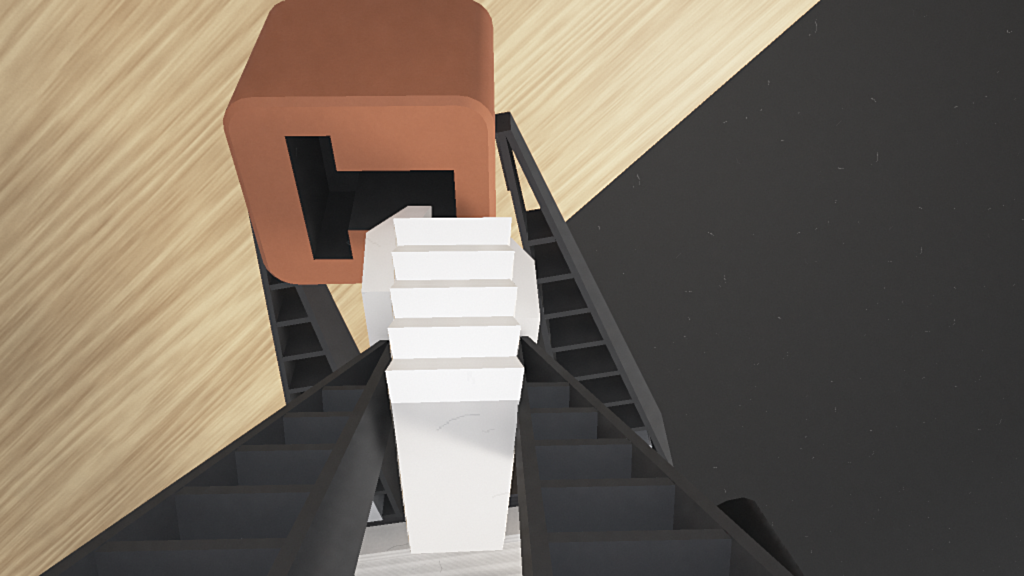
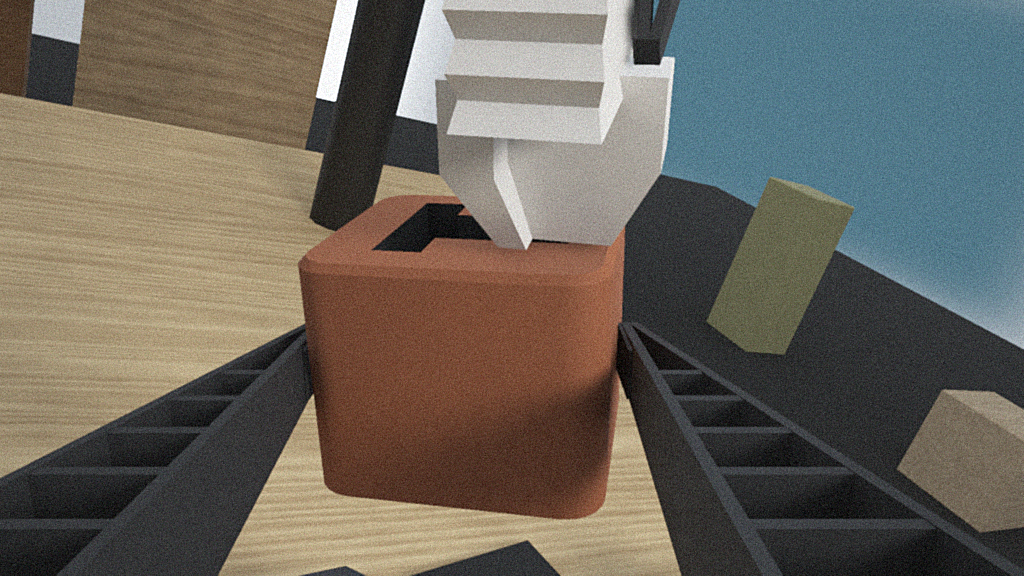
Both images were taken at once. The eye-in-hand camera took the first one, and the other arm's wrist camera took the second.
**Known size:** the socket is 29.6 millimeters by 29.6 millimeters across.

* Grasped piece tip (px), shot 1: (452, 235)
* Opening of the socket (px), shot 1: (378, 201)
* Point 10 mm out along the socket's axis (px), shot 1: (372, 235)
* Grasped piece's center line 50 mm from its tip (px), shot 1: (456, 470)
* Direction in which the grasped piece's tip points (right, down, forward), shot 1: [-0.06, -0.77, 0.63]
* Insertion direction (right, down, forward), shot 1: [-0.02, -0.70, 0.71]
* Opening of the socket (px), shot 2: (485, 227)
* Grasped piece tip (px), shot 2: (561, 231)
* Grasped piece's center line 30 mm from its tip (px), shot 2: (567, 31)
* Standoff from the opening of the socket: 2 mm
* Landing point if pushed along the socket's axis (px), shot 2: (561, 243)
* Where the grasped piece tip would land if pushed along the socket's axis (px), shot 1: (452, 228)
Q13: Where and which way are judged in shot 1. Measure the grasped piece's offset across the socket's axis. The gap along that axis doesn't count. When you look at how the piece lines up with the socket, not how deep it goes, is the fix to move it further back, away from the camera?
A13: No
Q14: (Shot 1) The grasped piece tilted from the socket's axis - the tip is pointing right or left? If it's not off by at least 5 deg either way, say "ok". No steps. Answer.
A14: ok
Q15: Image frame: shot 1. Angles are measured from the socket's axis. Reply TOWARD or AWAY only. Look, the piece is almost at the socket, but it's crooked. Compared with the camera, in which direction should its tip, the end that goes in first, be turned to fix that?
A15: AWAY
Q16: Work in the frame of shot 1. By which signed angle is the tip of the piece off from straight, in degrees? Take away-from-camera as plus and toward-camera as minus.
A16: -6°
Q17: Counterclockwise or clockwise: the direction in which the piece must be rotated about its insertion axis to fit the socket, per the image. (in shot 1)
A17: counterclockwise
